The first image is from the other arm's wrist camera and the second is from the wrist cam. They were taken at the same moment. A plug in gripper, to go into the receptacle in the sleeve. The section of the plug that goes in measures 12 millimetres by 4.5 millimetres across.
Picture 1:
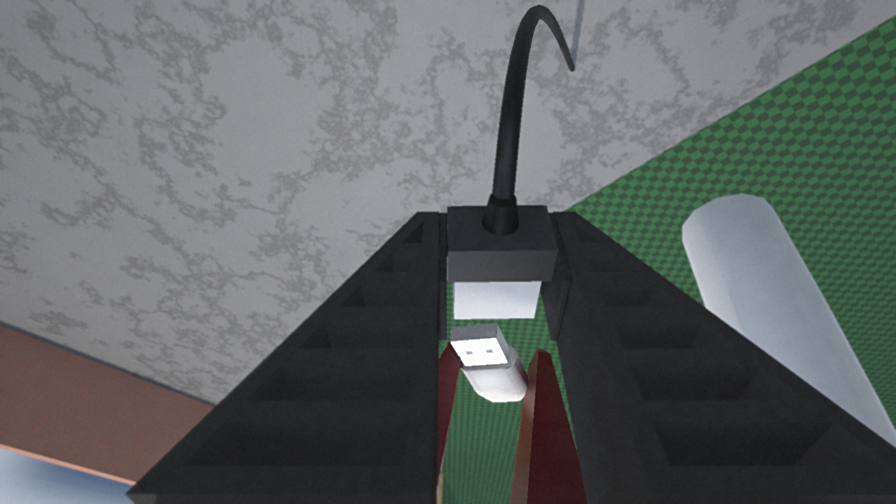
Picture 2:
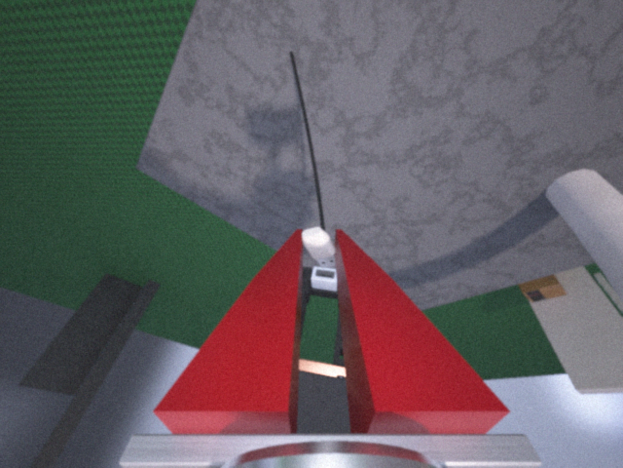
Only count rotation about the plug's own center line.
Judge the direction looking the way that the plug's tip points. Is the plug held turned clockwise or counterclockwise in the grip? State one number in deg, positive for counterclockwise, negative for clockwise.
-4
